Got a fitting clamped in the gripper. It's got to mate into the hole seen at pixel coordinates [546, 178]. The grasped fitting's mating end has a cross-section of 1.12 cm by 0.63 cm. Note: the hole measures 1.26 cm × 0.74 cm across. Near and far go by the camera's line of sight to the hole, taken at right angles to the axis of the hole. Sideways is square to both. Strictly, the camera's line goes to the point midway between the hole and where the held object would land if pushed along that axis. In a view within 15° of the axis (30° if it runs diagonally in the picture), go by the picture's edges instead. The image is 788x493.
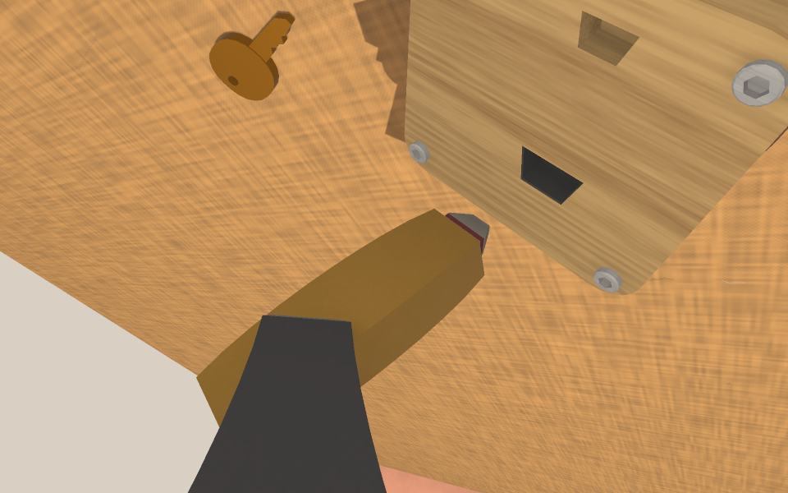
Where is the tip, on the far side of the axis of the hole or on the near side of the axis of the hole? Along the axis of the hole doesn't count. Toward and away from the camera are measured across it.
Far side
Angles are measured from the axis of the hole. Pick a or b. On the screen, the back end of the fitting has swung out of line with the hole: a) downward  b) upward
b
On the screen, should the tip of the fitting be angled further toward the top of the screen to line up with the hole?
Yes
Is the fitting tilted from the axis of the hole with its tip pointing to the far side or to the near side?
Near side
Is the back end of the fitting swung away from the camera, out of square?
Yes
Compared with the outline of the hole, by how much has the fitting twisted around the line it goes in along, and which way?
Anticlockwise, 16°.
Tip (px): x=482, y=224
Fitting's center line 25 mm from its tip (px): x=391, y=291
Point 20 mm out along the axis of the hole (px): x=482, y=241
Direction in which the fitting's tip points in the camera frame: [0.78, -0.56, 0.27]
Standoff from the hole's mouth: 6.1 mm
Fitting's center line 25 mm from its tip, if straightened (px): x=404, y=299
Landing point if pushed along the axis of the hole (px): x=498, y=208
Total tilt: 10 degrees
